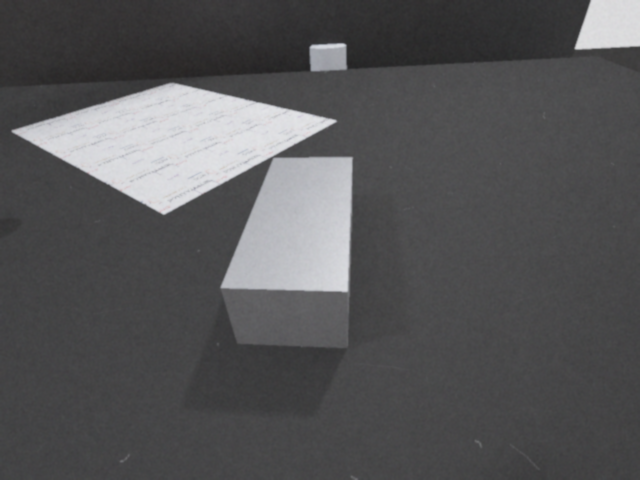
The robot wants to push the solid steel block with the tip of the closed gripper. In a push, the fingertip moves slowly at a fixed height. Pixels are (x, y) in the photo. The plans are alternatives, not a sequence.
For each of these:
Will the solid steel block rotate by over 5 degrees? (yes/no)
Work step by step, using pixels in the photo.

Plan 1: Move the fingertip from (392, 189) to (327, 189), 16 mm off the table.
Center of mass: (303, 235)
Looking along the push, its line passes 55 mm right of the center of mass.
Pushing on the right turns it counterclockwise.
Answer: yes

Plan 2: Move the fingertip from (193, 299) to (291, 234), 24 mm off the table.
Center of mass: (303, 235)
The line of the push goes through the center of mass.
The fingertip meets that side 52° from head-on, so it slides along it, and the force ends up right of the center of mass.
That turns it counterclockwise.
Answer: yes

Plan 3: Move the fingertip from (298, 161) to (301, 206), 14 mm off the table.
Center of mass: (303, 235)
Looking along the push, its line passes 1 mm right of the center of mass.
That leaves almost no lever to turn it.
Answer: no
